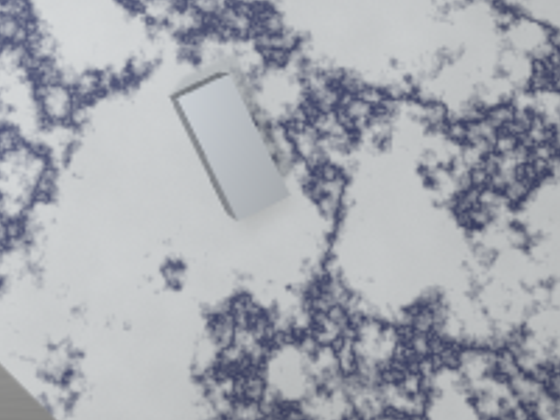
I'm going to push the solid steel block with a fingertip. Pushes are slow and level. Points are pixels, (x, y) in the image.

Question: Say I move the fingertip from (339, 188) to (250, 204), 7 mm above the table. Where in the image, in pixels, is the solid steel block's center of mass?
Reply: (228, 144)

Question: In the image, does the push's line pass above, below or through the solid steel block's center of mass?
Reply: Below it

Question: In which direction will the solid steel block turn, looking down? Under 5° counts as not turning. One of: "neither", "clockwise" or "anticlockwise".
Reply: clockwise
